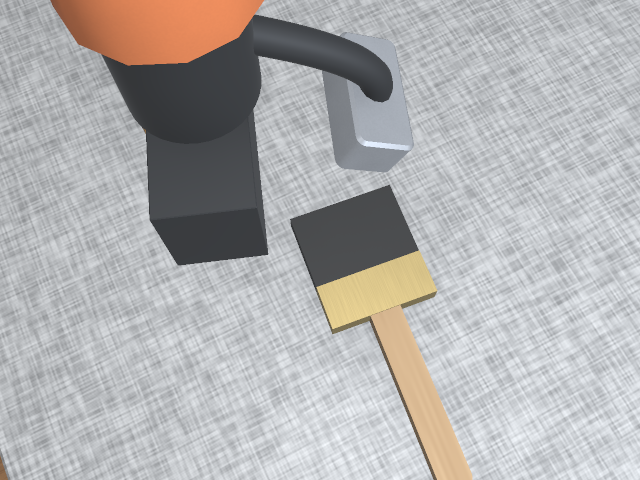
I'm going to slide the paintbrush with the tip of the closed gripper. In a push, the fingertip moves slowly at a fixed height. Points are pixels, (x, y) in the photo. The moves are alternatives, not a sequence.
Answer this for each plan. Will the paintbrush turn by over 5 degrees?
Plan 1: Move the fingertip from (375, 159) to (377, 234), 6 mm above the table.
No
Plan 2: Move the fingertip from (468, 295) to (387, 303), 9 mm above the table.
No
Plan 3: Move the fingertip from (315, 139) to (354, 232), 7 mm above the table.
No
